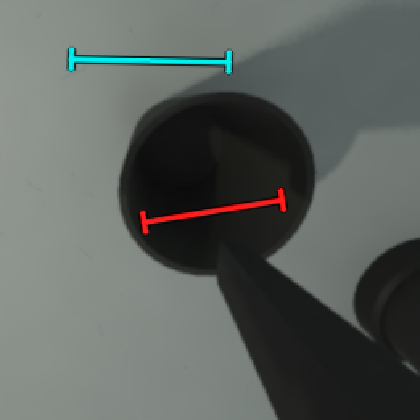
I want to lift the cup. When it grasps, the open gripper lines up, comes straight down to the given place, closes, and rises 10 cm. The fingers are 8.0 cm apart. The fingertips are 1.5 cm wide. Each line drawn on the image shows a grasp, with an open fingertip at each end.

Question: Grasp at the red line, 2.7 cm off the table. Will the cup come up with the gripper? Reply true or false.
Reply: false
